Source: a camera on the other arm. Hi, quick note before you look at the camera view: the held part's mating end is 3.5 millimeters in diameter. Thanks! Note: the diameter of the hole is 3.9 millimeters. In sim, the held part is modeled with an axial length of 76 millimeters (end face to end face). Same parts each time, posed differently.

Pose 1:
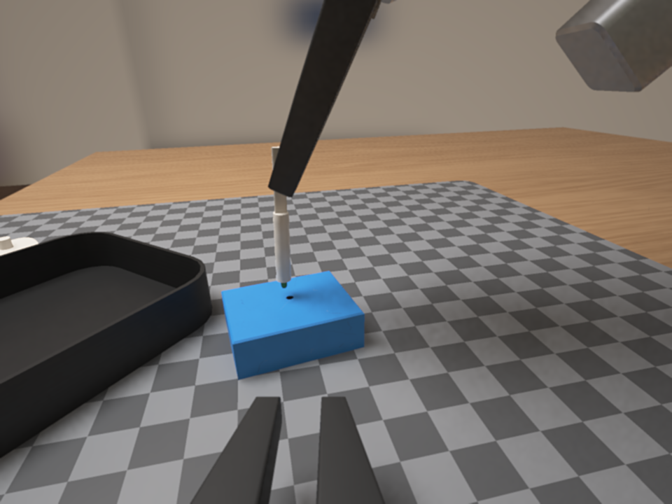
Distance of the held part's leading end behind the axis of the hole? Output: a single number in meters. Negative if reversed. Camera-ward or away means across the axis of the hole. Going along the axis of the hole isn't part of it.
0.0012

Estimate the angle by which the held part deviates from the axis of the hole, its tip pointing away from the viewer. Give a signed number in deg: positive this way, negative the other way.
0
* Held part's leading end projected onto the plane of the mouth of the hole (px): [285, 296]

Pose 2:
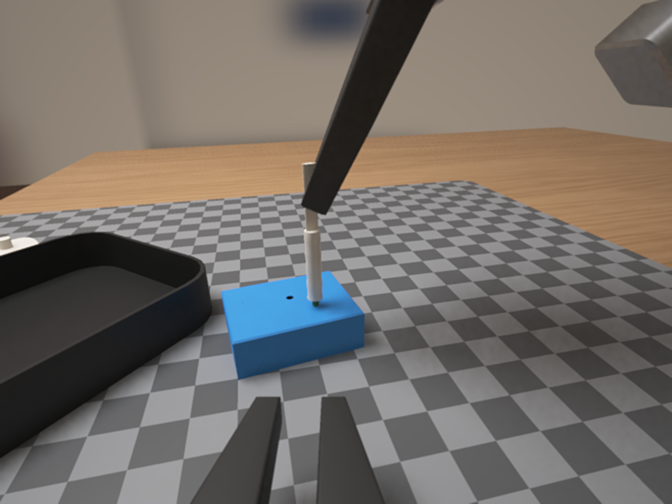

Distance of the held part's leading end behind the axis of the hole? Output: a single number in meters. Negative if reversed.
-0.0107

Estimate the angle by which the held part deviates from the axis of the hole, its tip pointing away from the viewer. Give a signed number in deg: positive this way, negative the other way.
0
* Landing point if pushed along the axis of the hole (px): [315, 305]

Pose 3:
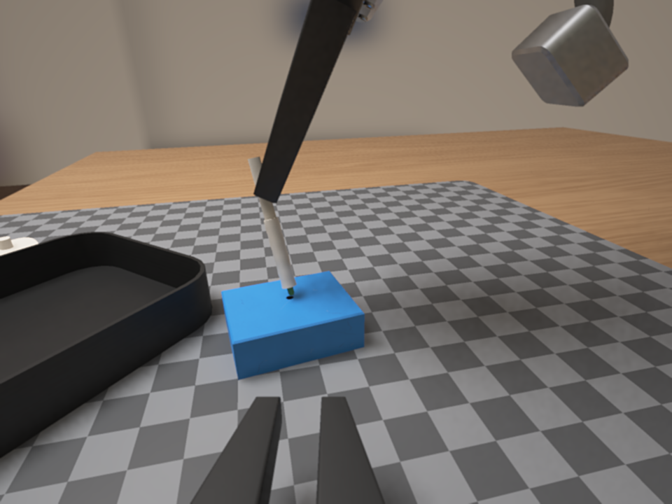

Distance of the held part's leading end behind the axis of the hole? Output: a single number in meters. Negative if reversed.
-0.0011

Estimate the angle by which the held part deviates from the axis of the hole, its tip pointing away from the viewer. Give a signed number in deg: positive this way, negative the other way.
-14
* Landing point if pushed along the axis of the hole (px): [292, 298]

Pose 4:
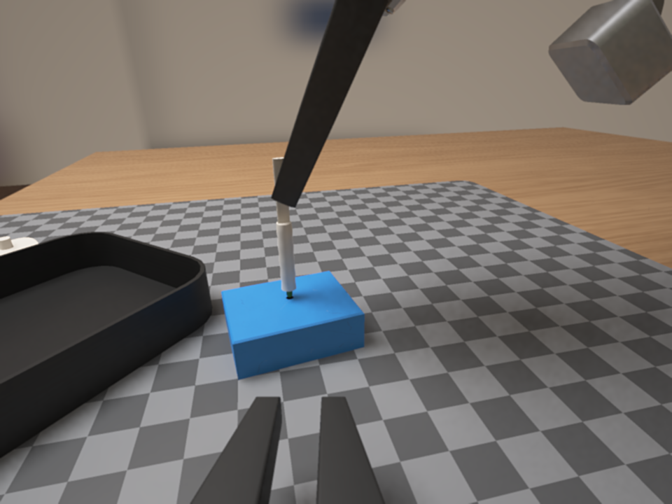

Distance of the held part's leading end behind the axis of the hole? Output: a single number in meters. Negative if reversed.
0.0000

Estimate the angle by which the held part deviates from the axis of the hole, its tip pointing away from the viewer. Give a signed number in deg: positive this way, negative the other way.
0
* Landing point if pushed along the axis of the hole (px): [289, 297]

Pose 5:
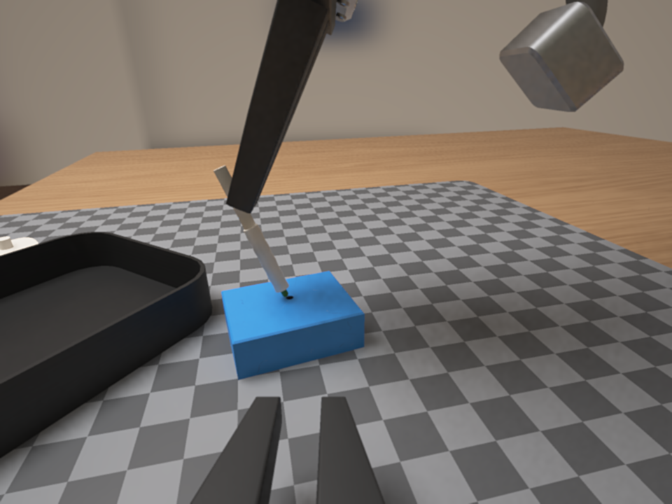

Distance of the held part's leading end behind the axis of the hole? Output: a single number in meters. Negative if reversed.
-0.0012

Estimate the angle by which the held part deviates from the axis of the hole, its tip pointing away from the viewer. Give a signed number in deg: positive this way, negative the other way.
-4
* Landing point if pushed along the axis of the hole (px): [286, 299]

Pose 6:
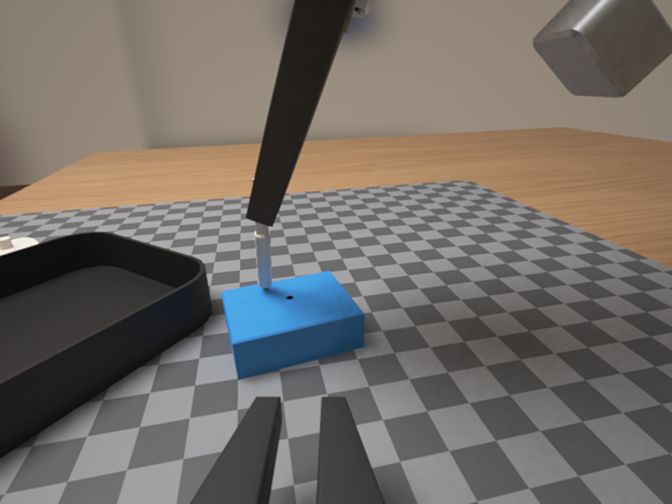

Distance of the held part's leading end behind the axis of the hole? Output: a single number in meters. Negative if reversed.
0.0124

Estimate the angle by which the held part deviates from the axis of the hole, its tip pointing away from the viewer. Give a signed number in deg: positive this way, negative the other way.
21
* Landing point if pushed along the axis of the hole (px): [265, 289]

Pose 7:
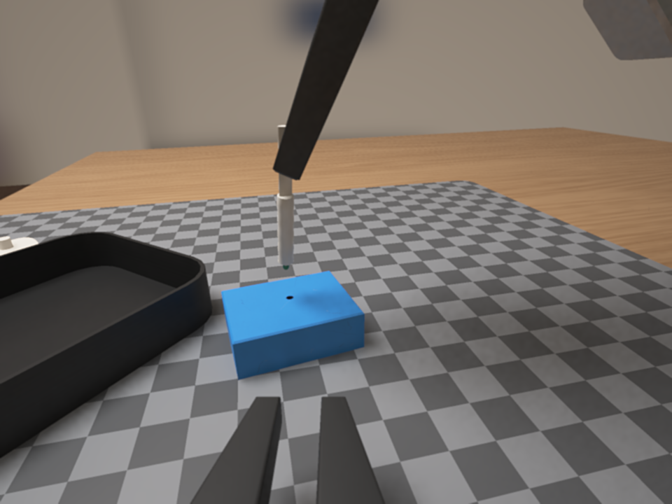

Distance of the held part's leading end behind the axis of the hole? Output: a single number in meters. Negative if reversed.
-0.0010

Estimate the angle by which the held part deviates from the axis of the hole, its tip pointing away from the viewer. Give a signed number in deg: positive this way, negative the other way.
11
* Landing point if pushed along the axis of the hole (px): [288, 298]

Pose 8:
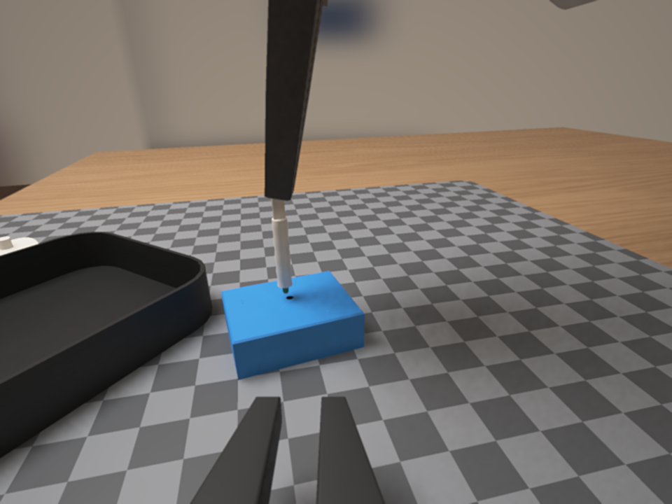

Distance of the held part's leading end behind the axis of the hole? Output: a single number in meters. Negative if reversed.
-0.0002

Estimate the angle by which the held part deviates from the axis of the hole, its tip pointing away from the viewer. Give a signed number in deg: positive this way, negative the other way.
0
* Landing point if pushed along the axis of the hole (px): [286, 298]
